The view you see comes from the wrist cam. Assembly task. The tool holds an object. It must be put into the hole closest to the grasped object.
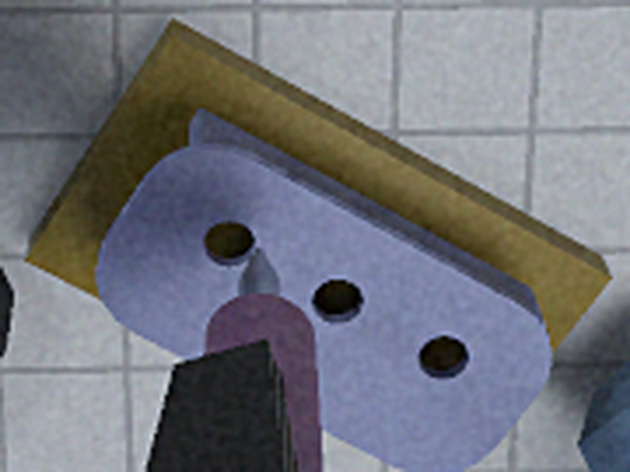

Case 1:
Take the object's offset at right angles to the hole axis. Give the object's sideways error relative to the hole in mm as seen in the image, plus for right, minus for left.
+3.6 mm

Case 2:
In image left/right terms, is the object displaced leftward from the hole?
No

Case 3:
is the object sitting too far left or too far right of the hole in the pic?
too far right

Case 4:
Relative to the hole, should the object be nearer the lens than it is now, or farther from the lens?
Farther

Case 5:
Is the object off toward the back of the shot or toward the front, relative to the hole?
Toward the front

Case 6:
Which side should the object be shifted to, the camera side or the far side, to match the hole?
The far side, 0.8 mm.
